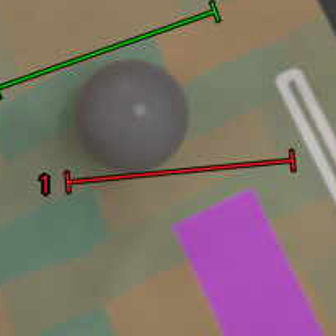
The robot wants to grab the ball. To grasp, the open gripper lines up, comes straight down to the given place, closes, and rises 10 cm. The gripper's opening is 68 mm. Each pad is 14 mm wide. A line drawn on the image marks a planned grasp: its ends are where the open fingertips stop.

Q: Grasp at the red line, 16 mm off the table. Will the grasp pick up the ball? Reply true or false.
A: false
